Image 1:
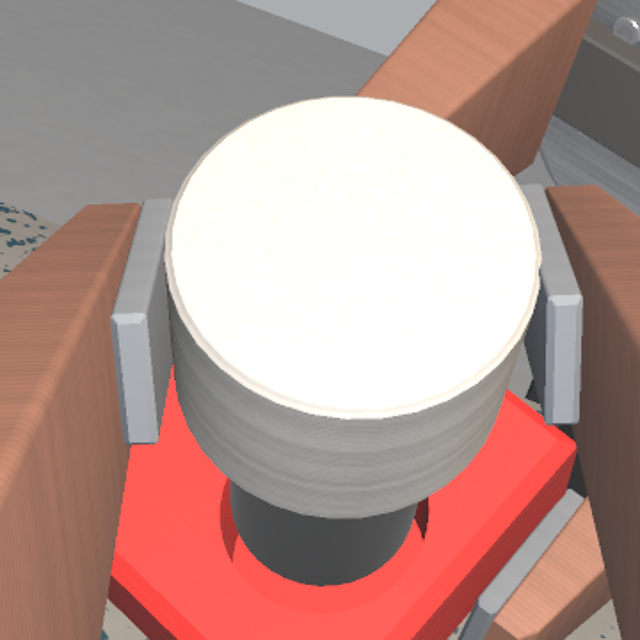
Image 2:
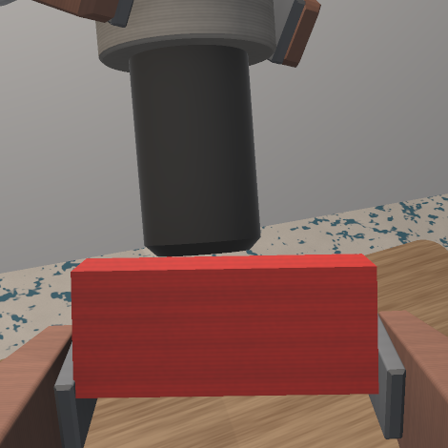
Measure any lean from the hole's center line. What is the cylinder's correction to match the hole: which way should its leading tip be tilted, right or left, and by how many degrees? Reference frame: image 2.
Left, 3.3 degrees
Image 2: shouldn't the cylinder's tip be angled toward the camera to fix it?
yes
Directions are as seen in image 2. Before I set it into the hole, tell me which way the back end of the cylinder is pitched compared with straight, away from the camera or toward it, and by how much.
Toward the camera by 3.2°
